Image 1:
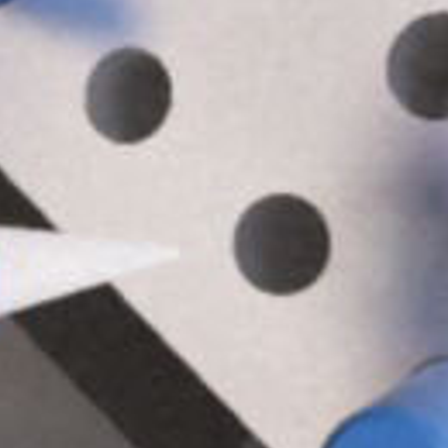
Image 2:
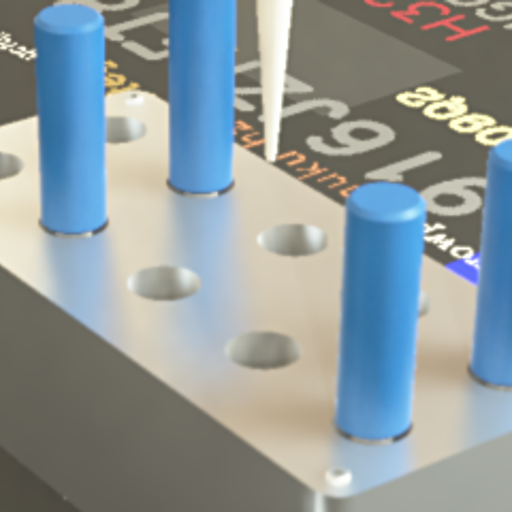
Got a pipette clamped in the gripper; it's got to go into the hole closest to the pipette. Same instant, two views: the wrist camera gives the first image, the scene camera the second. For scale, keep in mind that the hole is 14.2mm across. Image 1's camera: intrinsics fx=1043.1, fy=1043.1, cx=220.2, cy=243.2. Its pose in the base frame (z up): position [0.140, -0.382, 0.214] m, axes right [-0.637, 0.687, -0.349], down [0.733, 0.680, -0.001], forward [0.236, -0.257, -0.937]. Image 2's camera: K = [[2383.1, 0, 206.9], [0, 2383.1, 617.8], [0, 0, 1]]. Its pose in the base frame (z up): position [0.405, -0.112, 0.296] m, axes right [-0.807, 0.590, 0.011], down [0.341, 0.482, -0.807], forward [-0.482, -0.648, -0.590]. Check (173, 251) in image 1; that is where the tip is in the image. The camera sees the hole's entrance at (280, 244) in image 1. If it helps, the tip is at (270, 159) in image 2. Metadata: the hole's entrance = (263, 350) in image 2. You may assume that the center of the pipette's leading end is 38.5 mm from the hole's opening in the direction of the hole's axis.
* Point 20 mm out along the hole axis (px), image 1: (231, 244)
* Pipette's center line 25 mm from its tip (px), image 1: (49, 264)
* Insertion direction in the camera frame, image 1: [0.35, 0.00, 0.94]
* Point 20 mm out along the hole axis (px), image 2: (266, 252)
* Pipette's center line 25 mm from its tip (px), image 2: (273, 24)
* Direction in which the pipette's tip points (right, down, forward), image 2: [0.00, 0.79, 0.62]
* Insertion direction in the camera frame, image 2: [-0.01, 0.81, 0.59]
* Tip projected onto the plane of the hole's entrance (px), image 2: (265, 352)
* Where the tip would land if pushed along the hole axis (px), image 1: (283, 250)
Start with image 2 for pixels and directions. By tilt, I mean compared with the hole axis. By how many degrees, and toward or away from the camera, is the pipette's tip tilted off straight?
2 degrees, away from the camera.
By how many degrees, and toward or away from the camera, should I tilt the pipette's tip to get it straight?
2 degrees, toward the camera.
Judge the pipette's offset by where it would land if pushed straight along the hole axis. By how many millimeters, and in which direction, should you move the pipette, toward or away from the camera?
1 mm away from the camera
